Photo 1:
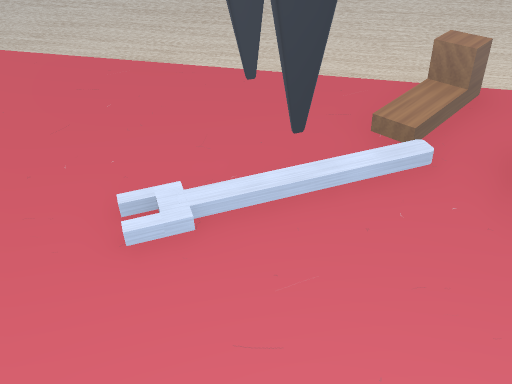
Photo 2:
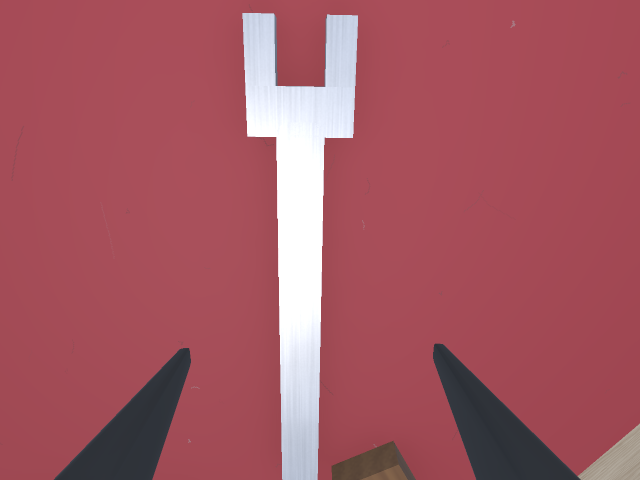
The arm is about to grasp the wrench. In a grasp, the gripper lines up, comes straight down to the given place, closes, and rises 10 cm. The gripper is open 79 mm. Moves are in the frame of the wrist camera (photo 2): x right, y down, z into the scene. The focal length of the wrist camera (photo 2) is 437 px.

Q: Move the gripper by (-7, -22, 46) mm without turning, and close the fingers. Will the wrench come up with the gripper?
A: No.

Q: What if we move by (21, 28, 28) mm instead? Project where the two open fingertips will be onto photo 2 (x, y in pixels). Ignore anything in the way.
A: (266, 407) and (468, 403)

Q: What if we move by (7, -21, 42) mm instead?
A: (235, 278) and (423, 275)

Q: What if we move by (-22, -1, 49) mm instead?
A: (172, 322) and (353, 319)

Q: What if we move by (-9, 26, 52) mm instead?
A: (205, 383) and (383, 379)
